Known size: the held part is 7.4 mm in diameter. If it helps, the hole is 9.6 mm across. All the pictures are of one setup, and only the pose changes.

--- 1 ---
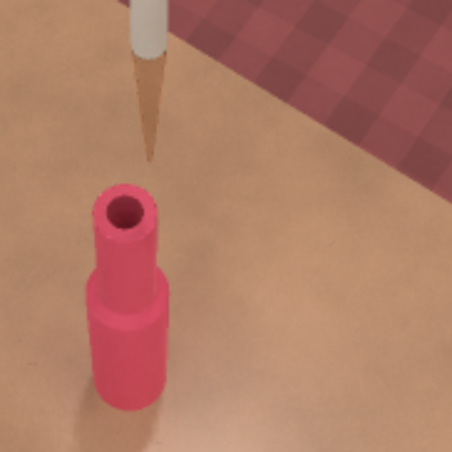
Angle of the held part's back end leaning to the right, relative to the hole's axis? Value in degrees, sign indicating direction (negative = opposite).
-0.3
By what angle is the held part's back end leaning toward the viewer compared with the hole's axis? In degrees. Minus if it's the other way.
-1.9
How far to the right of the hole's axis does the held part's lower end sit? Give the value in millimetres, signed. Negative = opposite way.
6
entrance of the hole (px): (124, 212)
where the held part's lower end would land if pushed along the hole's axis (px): (149, 203)
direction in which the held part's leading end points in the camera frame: [0.02, 0.48, 0.88]
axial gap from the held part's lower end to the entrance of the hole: 23 mm

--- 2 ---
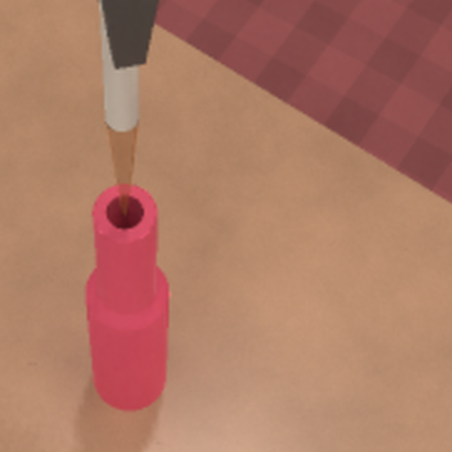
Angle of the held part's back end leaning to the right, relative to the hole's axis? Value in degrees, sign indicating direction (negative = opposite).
0.0
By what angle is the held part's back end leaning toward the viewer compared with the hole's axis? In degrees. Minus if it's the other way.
0.0
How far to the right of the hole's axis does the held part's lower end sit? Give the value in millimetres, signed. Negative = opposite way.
0
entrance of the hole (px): (124, 212)
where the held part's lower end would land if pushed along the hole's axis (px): (124, 212)
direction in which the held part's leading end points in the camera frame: [0.02, 0.45, 0.89]
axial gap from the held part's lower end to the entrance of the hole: 0 mm
